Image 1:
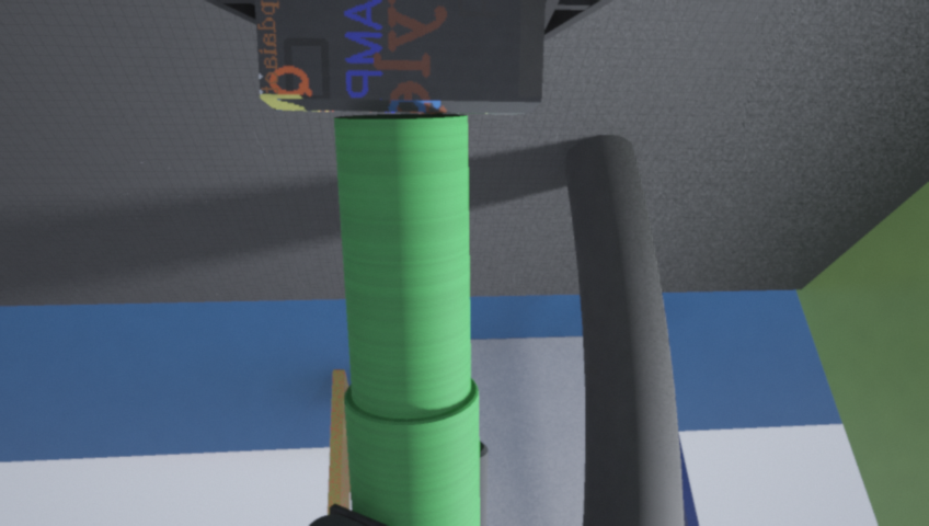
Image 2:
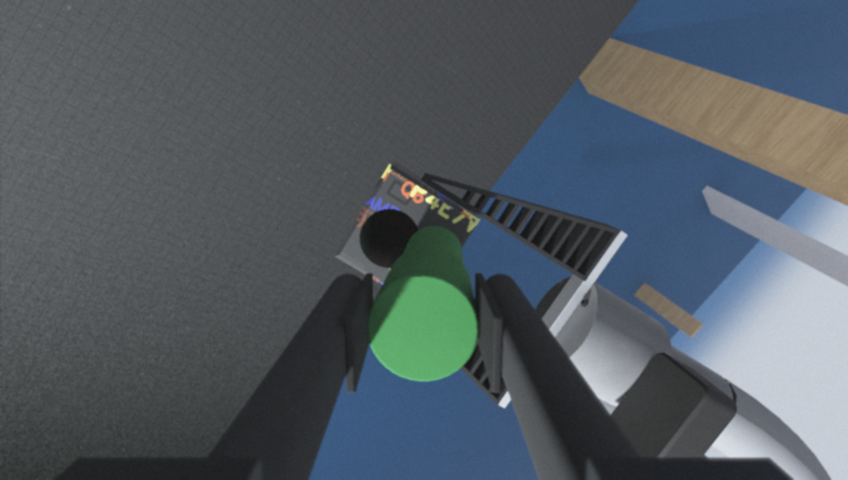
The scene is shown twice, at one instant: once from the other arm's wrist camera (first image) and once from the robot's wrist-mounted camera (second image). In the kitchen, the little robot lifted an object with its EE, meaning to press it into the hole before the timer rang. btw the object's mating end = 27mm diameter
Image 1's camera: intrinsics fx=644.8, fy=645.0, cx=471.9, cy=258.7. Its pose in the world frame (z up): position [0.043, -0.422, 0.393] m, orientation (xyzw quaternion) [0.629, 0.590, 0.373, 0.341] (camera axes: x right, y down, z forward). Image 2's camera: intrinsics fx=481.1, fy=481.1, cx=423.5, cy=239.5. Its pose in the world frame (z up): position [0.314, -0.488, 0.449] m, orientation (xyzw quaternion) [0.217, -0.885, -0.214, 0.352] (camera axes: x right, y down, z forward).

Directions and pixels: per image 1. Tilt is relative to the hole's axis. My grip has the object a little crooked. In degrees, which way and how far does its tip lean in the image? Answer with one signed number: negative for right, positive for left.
1.7°
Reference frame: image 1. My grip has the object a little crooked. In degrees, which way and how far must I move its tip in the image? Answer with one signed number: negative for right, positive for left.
-1.7°
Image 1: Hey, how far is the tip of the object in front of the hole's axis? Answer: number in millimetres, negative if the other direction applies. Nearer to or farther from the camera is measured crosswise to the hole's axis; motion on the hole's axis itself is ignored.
+21.4
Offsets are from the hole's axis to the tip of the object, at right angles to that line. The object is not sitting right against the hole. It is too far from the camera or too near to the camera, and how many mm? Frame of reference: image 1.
Too near to the camera, by 21.4 mm.
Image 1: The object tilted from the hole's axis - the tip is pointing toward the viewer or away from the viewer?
toward
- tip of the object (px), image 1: (401, 116)
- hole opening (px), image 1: (431, 113)
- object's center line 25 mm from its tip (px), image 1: (405, 235)
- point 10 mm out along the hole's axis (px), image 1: (431, 155)
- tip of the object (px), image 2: (433, 253)
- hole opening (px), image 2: (389, 238)
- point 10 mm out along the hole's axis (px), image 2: (388, 242)
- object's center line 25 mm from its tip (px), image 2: (432, 265)
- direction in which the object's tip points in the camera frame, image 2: [0.05, -0.17, 0.98]
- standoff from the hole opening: 0.8 mm
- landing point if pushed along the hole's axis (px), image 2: (433, 253)
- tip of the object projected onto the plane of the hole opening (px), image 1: (401, 112)
